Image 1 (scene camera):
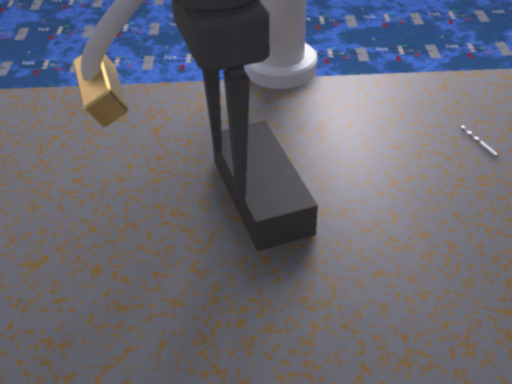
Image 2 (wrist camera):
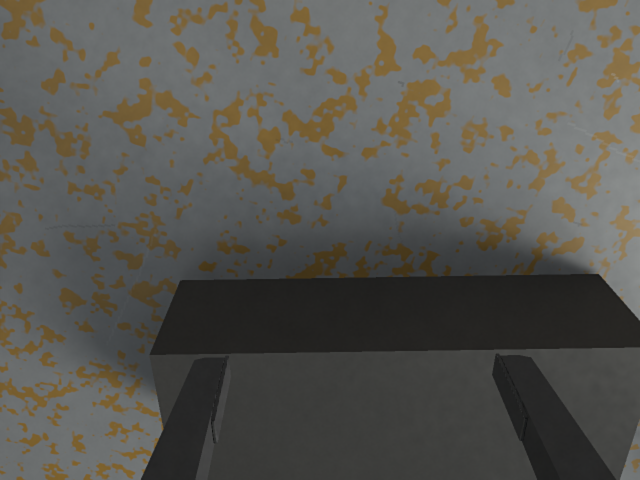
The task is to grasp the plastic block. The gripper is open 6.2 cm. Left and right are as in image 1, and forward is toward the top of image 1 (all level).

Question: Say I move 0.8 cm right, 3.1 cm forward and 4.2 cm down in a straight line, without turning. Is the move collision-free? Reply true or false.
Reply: false
